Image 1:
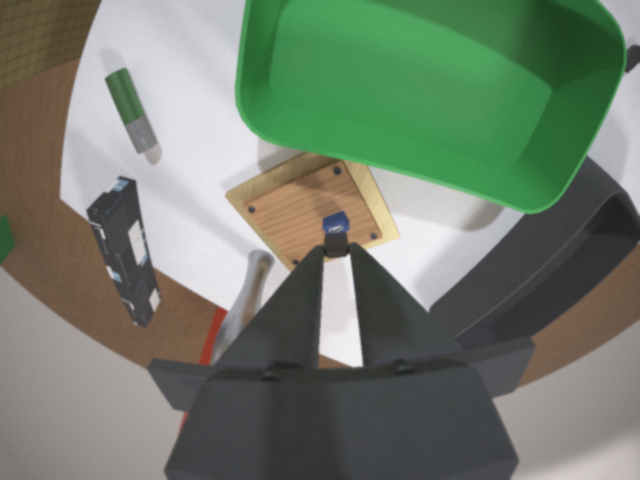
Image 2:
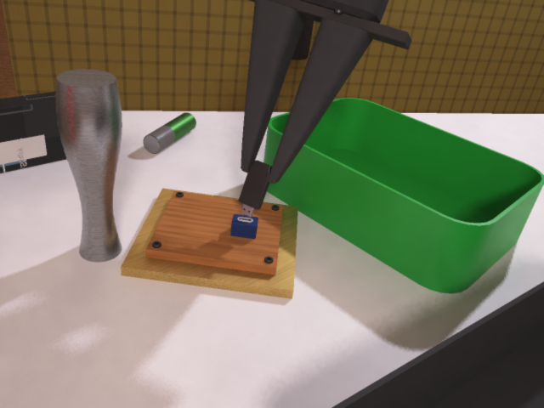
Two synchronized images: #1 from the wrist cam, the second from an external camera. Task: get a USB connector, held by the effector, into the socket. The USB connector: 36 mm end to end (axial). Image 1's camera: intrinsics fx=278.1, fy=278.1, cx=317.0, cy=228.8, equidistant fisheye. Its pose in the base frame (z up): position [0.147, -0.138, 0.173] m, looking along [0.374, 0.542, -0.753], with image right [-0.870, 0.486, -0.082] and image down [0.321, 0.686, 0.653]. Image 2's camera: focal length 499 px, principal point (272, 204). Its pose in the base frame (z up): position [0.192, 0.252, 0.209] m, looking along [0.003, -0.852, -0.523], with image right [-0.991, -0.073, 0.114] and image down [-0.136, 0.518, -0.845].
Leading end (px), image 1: (335, 232)
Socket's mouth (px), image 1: (335, 229)
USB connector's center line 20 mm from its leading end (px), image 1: (336, 243)
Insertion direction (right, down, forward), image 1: [0.08, -0.65, 0.75]
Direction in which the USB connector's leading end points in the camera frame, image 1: [0.05, -0.34, 0.94]
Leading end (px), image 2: (245, 214)
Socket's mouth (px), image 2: (245, 219)
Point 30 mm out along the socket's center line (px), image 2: (249, 180)
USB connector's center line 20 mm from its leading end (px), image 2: (255, 186)
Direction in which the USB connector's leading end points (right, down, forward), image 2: [-0.33, 0.92, 0.23]
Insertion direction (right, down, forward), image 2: [-0.11, 0.84, 0.52]
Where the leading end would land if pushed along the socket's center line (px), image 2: (245, 219)
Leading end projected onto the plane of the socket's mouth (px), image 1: (336, 229)
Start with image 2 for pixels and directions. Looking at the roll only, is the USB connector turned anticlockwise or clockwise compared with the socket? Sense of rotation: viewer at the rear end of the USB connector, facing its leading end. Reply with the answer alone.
Clockwise
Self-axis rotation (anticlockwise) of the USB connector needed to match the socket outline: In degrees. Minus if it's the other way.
+22
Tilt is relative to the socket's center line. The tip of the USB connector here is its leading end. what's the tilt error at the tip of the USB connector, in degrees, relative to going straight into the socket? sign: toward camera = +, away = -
+17°
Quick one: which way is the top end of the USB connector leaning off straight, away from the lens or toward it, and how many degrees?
Away from the lens, 17°
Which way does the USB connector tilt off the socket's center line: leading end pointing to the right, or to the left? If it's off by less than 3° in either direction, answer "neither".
Left
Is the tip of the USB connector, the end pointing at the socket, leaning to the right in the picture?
No
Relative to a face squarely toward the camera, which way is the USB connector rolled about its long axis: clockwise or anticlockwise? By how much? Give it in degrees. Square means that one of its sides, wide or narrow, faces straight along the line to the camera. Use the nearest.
Hard to tell from this view: probably between 31° clockwise and 4° anticlockwise. A closer look or another angle would help.
